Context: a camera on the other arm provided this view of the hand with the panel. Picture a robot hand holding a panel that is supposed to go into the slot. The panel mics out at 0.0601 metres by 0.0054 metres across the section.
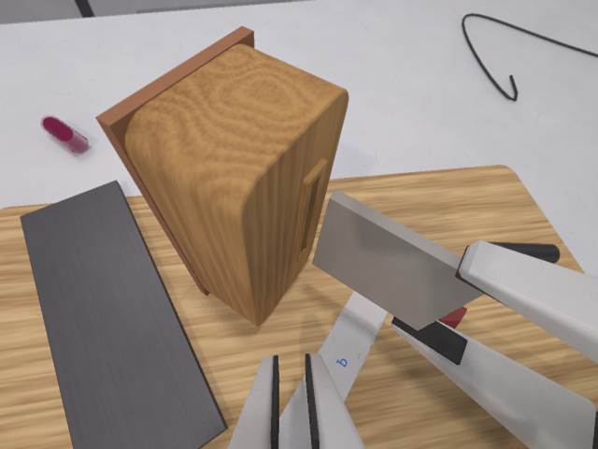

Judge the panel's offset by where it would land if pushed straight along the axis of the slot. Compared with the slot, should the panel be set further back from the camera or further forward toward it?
Further forward
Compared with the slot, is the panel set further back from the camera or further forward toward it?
Further back
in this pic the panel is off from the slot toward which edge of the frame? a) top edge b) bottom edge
b
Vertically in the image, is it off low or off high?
Low
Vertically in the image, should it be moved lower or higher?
Higher
